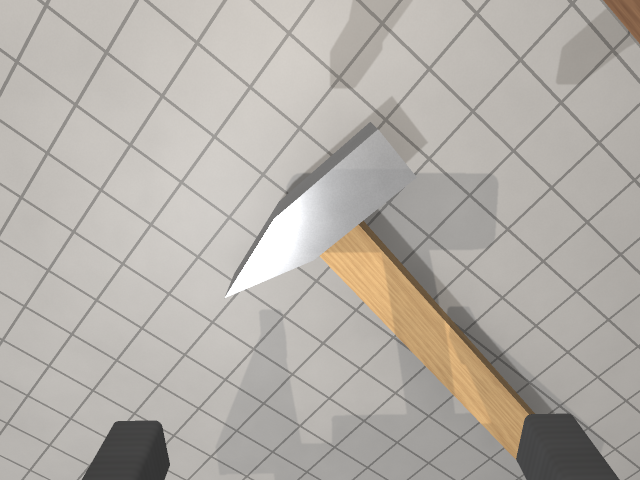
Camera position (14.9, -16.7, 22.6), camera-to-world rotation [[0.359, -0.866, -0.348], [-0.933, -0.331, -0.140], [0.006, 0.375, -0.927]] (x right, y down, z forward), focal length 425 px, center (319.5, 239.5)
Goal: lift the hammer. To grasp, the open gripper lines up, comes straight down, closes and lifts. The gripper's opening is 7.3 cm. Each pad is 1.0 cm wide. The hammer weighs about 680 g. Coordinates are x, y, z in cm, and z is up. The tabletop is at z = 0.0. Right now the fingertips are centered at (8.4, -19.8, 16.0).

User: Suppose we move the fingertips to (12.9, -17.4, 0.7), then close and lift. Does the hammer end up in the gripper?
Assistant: No

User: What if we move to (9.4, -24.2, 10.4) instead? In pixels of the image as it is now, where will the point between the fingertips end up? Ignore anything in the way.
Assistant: (466, 319)

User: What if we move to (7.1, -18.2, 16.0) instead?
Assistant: (252, 463)
